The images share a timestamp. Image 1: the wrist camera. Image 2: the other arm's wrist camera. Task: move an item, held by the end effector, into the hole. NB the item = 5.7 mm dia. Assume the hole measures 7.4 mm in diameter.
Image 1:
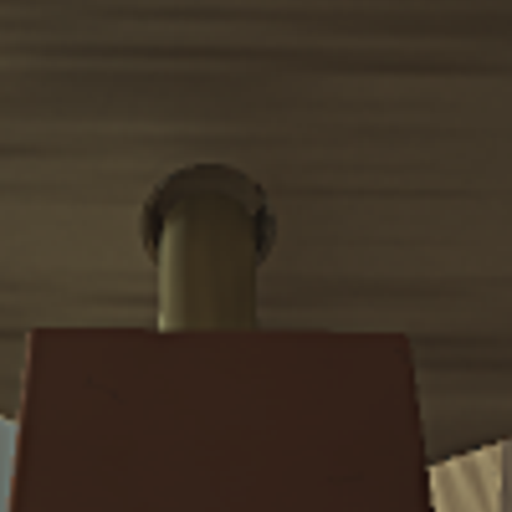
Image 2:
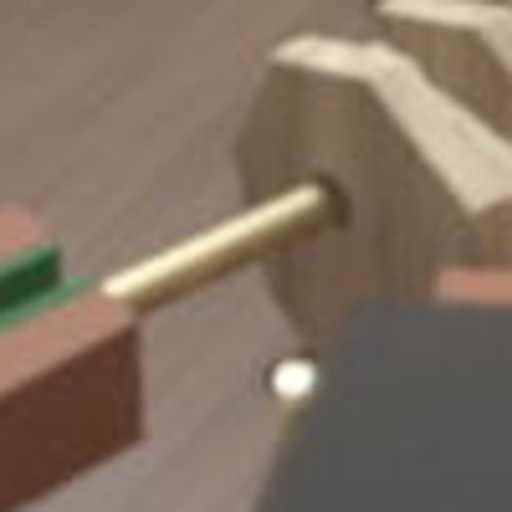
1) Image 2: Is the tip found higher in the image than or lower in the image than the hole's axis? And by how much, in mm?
higher, 0.3 mm
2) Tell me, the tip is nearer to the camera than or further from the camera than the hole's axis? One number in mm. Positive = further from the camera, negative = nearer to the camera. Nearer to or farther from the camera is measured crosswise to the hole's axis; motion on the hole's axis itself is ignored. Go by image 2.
0.3
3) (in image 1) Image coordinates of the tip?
[208, 233]
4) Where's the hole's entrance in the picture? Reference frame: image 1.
[208, 226]
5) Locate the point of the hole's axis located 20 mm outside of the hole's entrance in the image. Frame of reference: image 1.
[208, 384]
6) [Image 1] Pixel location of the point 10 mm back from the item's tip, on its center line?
[208, 309]
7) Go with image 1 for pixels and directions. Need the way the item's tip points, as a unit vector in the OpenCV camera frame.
[0.00, -0.28, 0.96]
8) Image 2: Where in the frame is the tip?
[327, 201]
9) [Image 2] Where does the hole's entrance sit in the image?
[330, 203]
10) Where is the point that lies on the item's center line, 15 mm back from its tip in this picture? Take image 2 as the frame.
[228, 249]
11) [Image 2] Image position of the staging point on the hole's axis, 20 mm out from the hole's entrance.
[198, 267]
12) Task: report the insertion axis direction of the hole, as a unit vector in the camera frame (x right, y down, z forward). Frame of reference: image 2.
[0.73, -0.36, 0.58]
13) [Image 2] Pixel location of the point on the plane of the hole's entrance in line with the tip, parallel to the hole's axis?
[328, 201]
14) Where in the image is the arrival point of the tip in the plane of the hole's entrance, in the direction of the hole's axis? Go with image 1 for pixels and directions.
[208, 232]
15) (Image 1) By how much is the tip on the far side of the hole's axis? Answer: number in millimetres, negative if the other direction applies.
0.4
